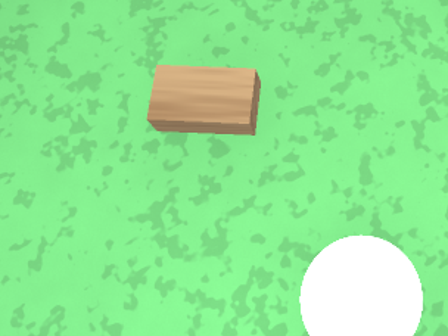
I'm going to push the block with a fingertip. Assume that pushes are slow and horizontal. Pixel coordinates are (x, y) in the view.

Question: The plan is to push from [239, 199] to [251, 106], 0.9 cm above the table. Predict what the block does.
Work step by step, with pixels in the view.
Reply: In the view, it goes mostly up.
The center of mass is at [206, 100].
The push's line passes right of the center of mass.
Pushing up, right of the center of mass, turns it counterclockwise.
Answer: It slides, and turns counterclockwise by about 25° (seen from above).
